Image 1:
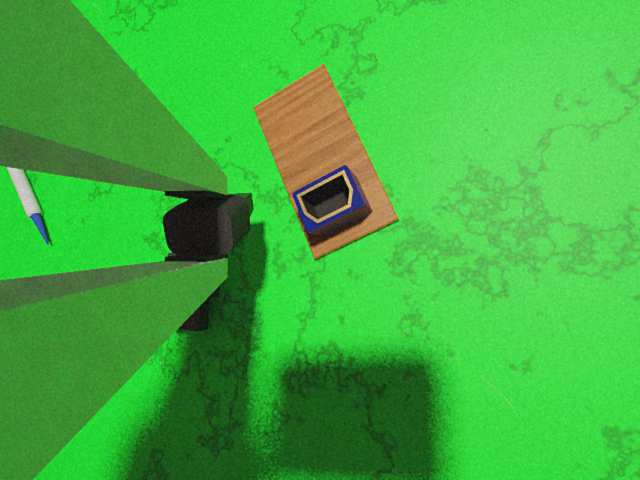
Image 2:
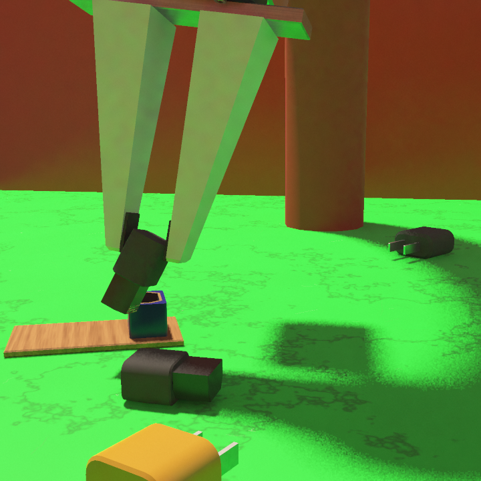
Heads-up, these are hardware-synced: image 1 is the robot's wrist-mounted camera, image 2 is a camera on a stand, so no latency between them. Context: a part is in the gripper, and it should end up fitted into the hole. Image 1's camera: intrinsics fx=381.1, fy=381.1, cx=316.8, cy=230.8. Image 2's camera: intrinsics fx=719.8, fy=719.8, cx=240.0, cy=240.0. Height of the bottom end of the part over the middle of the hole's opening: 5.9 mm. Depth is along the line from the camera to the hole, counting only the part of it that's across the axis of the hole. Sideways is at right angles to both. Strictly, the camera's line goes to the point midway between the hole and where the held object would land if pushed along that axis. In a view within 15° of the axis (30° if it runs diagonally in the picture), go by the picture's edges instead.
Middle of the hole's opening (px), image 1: (326, 198)
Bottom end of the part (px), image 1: (231, 207)
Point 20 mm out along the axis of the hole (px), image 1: (308, 185)
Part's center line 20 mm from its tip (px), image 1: (213, 221)
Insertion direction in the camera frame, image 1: [0.33, 0.14, 0.93]
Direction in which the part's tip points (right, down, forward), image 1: [0.11, -0.30, 0.95]
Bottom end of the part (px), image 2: (119, 307)
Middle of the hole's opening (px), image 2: (146, 297)
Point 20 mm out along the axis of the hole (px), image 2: (144, 256)
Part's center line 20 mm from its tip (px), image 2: (141, 265)
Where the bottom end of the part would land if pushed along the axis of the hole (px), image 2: (120, 320)
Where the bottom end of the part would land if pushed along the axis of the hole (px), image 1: (239, 210)
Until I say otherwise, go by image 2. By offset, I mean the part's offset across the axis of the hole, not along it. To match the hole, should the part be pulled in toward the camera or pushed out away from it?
Pushed out
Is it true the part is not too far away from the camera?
Yes
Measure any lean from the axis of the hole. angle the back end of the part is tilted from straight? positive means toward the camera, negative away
-2°
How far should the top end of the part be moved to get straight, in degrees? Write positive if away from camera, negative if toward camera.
-2°
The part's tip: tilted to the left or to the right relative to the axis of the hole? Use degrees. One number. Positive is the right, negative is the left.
-28
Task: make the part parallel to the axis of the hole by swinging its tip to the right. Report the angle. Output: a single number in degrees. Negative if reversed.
28
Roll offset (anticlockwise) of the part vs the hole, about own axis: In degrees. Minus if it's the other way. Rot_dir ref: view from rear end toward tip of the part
-25
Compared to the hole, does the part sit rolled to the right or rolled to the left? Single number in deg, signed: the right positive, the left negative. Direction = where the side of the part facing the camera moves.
-25
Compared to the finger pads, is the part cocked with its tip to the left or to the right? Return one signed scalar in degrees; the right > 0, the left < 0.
-17
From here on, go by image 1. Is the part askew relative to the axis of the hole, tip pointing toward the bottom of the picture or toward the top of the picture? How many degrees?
17° up
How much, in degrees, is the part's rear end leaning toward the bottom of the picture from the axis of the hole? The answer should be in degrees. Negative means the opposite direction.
17
